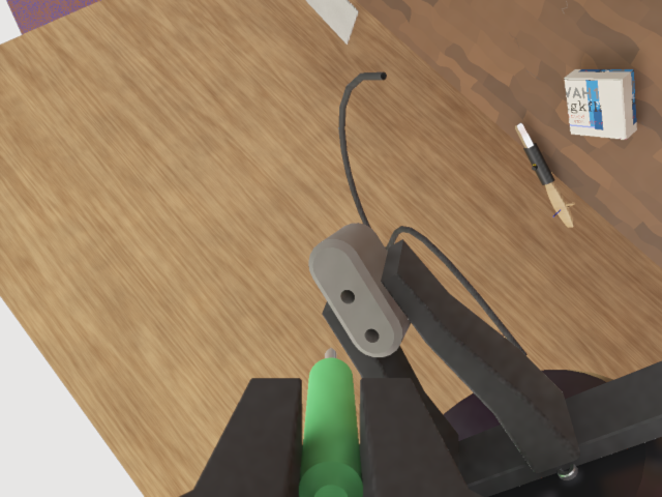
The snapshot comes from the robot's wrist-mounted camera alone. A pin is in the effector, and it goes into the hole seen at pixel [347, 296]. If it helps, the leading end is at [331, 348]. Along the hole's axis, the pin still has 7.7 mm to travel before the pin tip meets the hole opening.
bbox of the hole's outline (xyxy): [340, 289, 354, 303]
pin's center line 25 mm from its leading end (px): [331, 399]
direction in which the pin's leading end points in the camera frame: [0.00, -0.18, 0.98]
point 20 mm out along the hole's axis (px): [319, 328]
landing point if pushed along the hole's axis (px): [341, 335]
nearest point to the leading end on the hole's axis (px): [337, 307]
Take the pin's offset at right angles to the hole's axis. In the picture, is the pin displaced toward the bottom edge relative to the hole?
Yes
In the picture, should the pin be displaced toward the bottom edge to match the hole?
No
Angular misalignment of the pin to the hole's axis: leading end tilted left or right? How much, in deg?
17.6° left
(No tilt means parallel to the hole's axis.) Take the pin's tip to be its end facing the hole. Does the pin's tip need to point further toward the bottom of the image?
No
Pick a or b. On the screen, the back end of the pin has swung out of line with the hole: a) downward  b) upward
b
